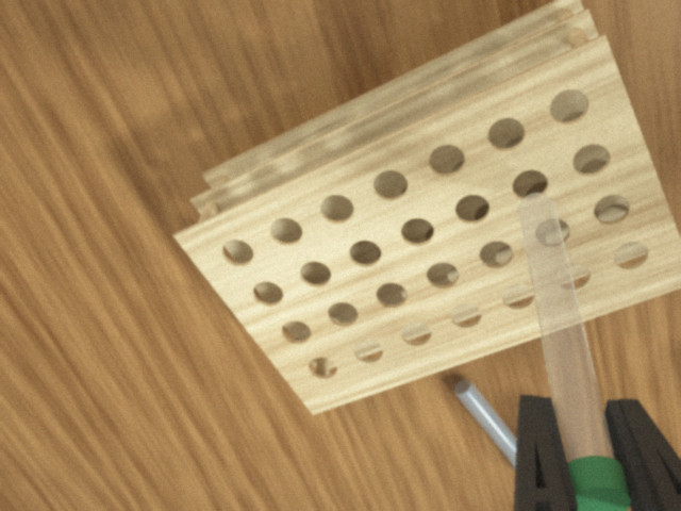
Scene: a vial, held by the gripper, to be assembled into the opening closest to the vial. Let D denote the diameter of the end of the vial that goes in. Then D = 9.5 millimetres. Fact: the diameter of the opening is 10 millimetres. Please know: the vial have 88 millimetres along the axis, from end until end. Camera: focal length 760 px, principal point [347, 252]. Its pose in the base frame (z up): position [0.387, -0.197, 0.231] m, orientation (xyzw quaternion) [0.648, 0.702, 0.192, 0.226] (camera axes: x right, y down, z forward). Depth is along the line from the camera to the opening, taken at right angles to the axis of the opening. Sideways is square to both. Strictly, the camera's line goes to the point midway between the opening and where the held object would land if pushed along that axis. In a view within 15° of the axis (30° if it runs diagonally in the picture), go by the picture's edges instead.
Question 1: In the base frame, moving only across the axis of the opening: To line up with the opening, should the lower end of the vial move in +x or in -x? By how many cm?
+x, 0.01 cm
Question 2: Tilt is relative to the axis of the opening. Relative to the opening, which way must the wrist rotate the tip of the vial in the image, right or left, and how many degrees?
Left, 1.9 degrees
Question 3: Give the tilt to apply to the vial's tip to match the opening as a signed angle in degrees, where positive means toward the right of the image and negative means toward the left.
-1.9°
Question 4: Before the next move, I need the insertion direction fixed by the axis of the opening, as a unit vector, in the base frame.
[0.00, 0.00, -1.00]
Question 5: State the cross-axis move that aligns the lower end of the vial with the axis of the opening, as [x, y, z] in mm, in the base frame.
[0.1, 0.0, 0.0]
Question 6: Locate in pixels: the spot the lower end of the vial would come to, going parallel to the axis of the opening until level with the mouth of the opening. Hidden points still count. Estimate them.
[530, 185]
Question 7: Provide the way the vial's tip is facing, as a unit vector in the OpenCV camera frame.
[0.06, -0.66, 0.75]
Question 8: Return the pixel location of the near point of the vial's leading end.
[532, 193]
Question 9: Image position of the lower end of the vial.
[536, 205]
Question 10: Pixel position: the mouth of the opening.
[530, 185]
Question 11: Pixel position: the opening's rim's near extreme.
[526, 170]
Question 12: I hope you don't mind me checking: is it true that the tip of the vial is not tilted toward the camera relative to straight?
No
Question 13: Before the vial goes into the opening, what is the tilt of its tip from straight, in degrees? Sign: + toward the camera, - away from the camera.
+6.8°
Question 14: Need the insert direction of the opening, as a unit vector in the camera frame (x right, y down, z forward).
[0.07, -0.56, 0.82]
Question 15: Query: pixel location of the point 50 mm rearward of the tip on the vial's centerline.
[565, 345]
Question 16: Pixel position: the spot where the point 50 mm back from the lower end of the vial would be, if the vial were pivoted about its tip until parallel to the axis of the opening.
[567, 325]
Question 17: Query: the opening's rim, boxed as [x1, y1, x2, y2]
[512, 170, 548, 200]
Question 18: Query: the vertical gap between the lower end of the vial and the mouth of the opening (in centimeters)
1.13 cm
